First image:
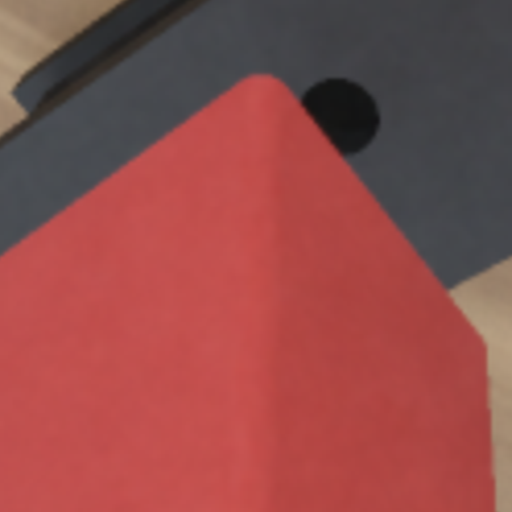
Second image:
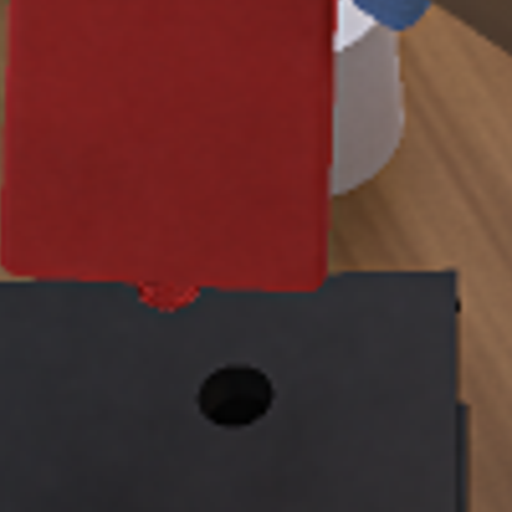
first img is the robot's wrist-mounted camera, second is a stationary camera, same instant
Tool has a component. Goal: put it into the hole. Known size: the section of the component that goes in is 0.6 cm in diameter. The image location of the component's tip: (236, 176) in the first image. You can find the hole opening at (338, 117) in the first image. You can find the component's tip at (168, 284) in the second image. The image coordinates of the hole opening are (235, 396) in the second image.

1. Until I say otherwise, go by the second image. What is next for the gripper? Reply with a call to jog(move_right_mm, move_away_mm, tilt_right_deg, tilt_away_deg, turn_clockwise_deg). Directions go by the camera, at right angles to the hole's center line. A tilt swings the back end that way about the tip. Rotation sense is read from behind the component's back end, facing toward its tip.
jog(4.1, -5.0, -7, 8, 0)
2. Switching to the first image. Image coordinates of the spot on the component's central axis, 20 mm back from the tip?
(230, 306)
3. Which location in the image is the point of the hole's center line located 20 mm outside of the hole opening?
(299, 230)
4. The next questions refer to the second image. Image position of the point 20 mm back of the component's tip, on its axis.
(172, 163)
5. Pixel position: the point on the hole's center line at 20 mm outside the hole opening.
(212, 266)
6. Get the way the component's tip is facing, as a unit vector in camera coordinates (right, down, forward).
[-0.13, 0.57, 0.81]
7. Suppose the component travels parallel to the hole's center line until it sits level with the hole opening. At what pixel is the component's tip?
(184, 363)
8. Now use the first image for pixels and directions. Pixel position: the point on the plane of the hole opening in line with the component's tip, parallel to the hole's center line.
(264, 111)
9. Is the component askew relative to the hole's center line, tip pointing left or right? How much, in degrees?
10 degrees left
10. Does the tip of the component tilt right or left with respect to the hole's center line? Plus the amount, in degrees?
10 degrees left
